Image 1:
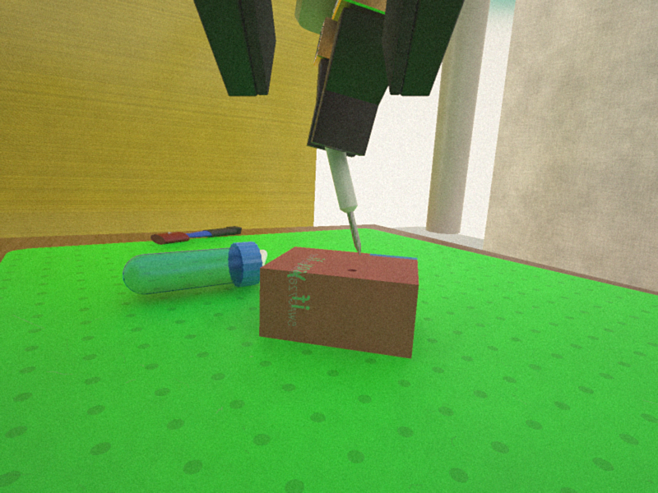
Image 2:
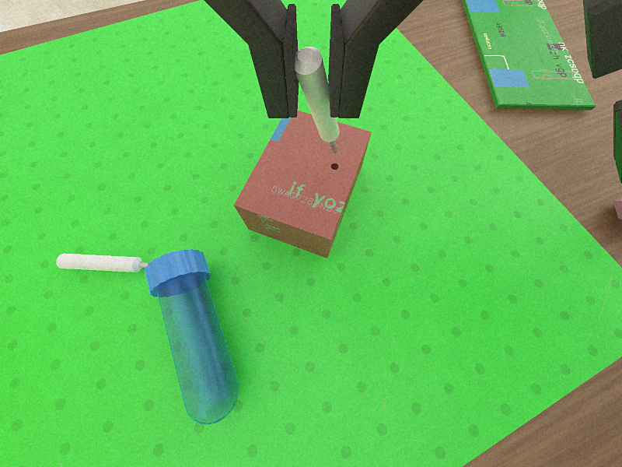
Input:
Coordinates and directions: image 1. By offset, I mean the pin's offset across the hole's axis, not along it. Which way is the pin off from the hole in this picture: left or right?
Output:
right

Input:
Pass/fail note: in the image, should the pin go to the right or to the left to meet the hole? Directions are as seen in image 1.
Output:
To the left

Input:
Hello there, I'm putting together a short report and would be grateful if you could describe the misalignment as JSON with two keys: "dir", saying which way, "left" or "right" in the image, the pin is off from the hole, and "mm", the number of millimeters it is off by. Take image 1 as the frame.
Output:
{"dir": "right", "mm": 3.0}

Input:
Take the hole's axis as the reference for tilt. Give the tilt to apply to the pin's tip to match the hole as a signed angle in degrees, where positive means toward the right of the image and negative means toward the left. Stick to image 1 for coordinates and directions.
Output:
-17°

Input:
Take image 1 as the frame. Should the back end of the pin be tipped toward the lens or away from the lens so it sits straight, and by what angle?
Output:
Toward the lens, 8°
